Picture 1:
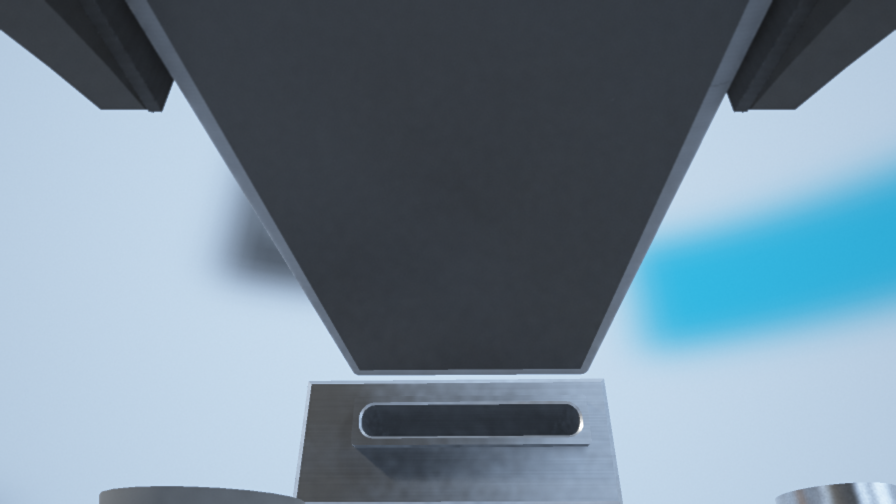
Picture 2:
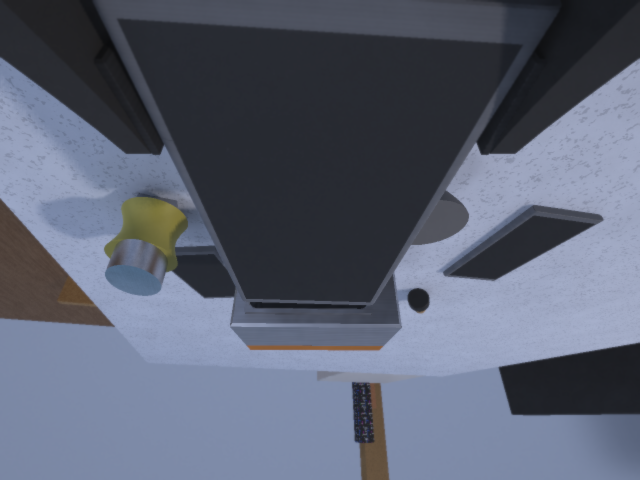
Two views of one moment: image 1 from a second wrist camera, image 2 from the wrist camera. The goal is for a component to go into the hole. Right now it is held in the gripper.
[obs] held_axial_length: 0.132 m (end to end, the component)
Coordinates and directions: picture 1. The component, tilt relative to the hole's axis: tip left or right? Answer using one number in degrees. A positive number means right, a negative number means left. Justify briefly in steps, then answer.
Tip at (469, 363)
50 mm back along its center line: (464, 280)
If it were straight, that would be at (471, 280)
The difference has a component of 6.9 px left
At about 4.82 px/mm, that's 6.9 / 4.82 = 1.4 mm
Its back end leans asin(1.4 / 50) = 2° that way, so its tip points right
Answer: 2
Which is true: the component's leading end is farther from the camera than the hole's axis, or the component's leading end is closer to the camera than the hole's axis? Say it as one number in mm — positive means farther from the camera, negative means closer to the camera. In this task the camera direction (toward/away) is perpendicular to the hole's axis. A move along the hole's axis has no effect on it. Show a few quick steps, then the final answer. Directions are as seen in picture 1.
Picture 1: tip at (469, 363), hole at (470, 419)
Picture 2: tip at (308, 297), hole at (308, 299)
Let g be the gap along the axis, d the offset away from picture 1's camera, and s the offset to the right in picture 1
s ≈ -0.8 mm
In picture 1 it looks 15.3 mm out along the axis: 0.25 g + 0.97 d + 0.01 s = 15.3
In picture 2 it looks 1.3 mm out along the axis: 0.32 g - 0.94 d + 0.09 s = 1.3
Solving: g = 28.8 mm, d = 8.4 mm
Answer: 8.4
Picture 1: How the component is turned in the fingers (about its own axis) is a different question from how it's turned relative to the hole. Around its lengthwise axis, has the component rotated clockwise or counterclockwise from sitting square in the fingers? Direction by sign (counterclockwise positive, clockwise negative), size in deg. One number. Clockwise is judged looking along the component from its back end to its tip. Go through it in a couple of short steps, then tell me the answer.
Across its tip, its midline runs from (353, 364) to (587, 362)
Square in the fingers, that would run from (353, 365) to (587, 361)
So it's rolled about 1° clockwise
Answer: -1
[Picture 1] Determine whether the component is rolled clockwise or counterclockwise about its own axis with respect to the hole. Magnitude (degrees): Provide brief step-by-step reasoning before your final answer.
Across its tip, its midline runs from (353, 364) to (587, 362)
Matched to the hole, that would run from (353, 365) to (587, 361)
So it's rolled about 1° clockwise
Answer: 1° clockwise
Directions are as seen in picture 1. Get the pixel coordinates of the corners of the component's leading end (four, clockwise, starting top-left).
(354, 352), (585, 350), (588, 374), (352, 376)
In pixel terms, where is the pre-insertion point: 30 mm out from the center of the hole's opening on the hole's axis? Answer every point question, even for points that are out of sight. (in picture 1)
(471, 391)
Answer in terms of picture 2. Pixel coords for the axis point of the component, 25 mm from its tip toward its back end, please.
(309, 277)
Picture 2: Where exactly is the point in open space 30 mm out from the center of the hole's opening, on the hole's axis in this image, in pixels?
(308, 280)
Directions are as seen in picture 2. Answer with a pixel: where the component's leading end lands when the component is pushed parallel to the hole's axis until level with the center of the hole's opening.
(309, 313)
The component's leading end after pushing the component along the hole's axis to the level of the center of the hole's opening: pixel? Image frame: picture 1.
(468, 393)
